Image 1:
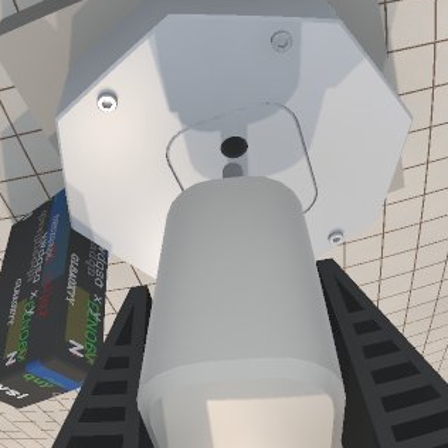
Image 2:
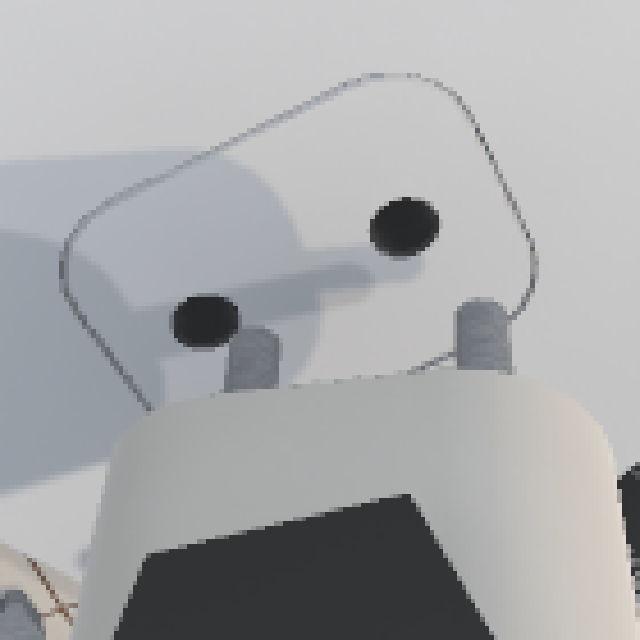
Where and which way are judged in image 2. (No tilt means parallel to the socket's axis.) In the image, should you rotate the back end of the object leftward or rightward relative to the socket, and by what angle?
Rightward, 13°
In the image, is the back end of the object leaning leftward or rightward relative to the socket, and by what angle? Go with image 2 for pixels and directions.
Leftward, 13°
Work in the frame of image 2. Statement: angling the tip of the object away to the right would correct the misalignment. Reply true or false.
false
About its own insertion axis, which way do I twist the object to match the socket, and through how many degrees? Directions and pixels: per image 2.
Counterclockwise, through 12 degrees.
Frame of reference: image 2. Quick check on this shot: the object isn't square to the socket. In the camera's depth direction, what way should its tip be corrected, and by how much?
Away from the camera, 5°
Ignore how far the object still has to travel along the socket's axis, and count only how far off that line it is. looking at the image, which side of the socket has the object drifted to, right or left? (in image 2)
right
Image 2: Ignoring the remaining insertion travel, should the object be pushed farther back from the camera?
No.
